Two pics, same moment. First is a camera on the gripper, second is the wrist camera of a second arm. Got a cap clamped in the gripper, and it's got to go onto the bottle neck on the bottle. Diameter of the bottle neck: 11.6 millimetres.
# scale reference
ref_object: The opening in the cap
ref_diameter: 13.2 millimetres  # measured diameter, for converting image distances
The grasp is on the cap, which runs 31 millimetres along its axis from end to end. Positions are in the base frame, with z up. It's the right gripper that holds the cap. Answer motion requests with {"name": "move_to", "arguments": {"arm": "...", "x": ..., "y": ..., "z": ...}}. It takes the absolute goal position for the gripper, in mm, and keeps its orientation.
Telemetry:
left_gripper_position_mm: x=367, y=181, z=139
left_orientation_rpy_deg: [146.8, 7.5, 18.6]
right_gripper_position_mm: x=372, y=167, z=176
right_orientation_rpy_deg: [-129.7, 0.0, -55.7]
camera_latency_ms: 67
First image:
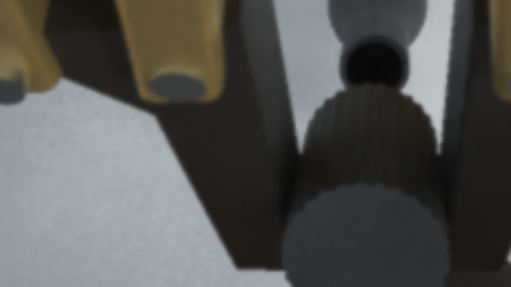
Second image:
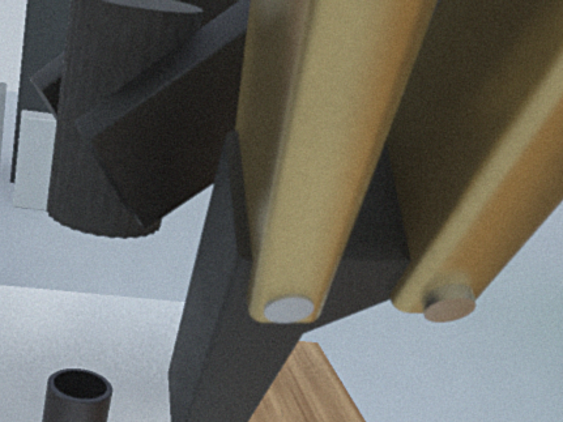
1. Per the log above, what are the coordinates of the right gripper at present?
x=372, y=167, z=176
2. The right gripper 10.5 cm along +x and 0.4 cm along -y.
{"name": "move_to", "arguments": {"arm": "right", "x": 477, "y": 163, "z": 176}}
